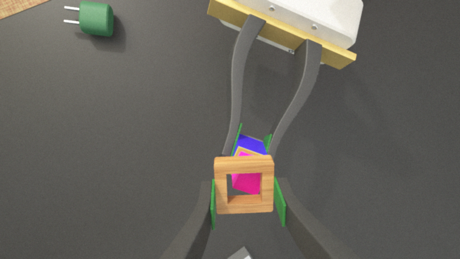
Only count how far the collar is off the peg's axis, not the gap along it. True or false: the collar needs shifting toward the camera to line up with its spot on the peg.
False

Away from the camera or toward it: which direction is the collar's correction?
Away from the camera.

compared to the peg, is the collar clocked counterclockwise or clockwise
counterclockwise

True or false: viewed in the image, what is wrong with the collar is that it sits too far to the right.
False

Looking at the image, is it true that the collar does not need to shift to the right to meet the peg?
No
